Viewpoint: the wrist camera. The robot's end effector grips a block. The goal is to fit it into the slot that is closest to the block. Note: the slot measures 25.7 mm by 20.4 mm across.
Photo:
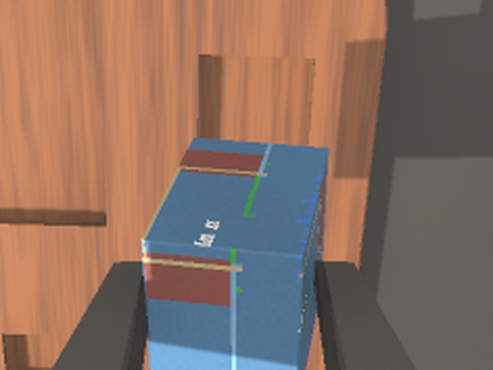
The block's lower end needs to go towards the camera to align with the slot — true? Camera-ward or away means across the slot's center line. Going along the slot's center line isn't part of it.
Yes

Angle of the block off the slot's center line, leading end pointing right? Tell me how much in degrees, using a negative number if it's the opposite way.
11

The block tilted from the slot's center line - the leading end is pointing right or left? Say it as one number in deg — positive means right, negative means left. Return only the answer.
11

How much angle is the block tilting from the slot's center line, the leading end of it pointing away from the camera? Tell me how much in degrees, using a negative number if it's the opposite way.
-2

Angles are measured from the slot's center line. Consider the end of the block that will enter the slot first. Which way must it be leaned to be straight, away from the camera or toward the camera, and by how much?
Away from the camera, 2°

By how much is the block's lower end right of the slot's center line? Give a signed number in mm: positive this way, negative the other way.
0.2

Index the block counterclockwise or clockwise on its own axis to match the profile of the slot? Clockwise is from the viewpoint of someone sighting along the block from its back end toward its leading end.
Clockwise

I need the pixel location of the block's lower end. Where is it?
(259, 217)

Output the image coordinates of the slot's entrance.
(253, 125)

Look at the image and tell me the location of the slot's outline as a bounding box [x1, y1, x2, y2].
[196, 54, 315, 190]

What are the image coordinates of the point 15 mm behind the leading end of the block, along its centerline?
(242, 270)

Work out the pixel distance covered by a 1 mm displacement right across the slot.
5.5

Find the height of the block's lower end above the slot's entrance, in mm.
34.8

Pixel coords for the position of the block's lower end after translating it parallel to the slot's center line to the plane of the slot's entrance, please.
(255, 129)

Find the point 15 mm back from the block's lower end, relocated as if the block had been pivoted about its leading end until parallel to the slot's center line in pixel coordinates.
(262, 266)
